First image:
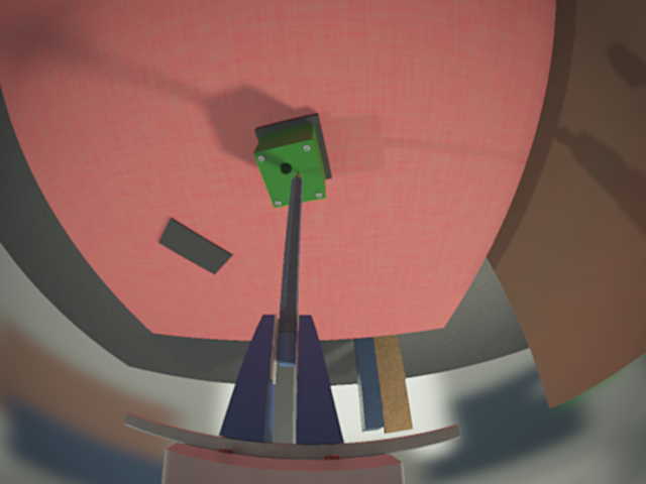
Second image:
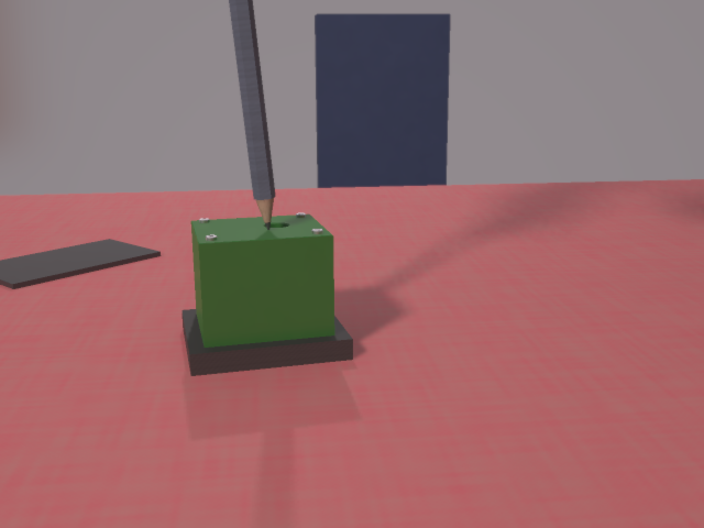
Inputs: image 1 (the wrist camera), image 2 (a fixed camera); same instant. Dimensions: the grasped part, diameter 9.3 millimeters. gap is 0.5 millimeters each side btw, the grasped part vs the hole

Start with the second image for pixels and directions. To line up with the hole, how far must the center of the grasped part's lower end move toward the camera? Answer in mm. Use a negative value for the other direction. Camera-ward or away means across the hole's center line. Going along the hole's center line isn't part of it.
-10

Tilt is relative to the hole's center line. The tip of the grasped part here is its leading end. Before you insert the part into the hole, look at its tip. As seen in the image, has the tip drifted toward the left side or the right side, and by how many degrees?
The right side, 5 degrees

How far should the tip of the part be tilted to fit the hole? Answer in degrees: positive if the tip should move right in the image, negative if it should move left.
-5°

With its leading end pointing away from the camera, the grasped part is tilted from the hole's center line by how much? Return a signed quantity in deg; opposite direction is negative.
0

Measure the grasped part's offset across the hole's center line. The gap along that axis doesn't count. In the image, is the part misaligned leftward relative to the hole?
Yes

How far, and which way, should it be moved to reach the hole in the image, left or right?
3 mm right

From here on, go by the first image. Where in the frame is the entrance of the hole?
(285, 168)

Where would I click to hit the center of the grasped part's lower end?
(298, 171)

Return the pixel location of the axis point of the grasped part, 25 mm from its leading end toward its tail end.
(296, 190)

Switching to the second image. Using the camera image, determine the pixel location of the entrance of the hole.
(276, 225)

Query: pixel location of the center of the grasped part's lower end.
(268, 229)

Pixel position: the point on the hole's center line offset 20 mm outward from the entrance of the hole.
(275, 179)

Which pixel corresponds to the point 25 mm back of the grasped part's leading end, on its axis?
(261, 170)

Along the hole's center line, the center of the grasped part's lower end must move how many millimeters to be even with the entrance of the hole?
0 mm

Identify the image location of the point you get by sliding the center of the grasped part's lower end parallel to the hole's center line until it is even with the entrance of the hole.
(268, 230)

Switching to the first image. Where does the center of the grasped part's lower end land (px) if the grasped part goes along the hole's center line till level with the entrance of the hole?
(298, 171)

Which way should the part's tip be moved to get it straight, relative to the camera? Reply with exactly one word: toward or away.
away

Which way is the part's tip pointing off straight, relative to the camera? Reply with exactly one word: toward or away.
toward

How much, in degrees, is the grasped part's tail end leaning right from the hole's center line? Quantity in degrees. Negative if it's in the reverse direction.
1
